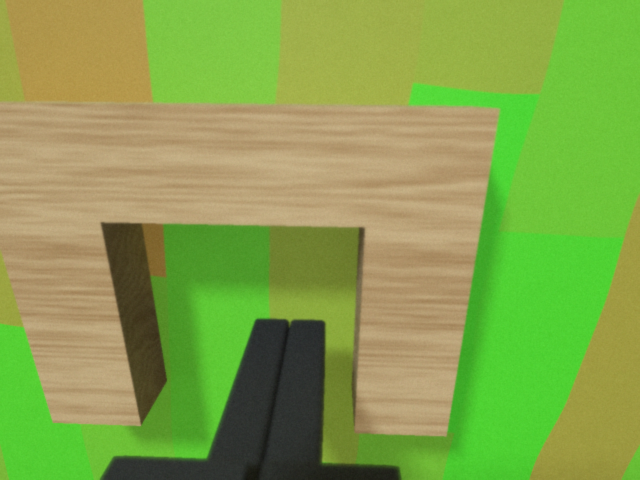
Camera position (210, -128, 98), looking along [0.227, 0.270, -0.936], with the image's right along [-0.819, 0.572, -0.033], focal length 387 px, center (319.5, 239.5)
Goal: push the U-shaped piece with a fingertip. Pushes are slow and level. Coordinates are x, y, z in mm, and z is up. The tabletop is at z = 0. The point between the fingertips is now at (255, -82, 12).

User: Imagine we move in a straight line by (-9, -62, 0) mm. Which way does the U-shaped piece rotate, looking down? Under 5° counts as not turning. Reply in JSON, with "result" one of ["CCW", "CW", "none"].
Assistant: {"result": "none"}
